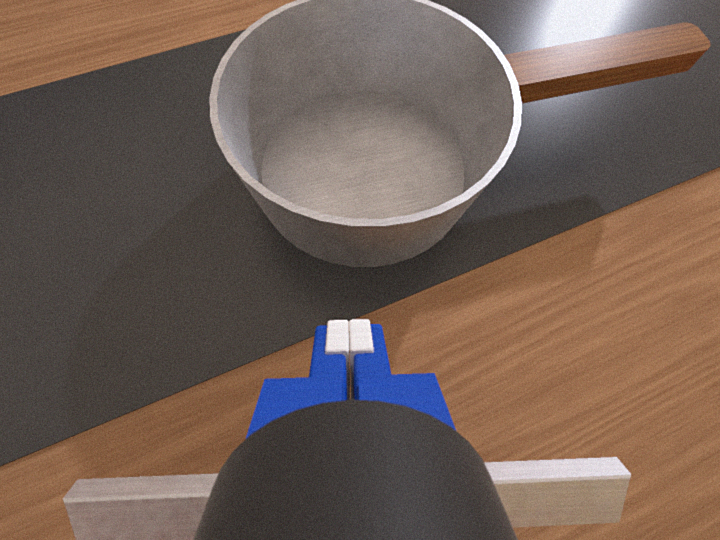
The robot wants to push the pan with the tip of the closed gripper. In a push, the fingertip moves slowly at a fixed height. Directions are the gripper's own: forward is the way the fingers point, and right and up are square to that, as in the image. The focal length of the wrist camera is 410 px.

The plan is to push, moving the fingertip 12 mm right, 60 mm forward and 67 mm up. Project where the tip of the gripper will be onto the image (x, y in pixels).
[369, 155]

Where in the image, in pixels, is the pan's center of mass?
[375, 143]

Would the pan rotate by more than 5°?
No.
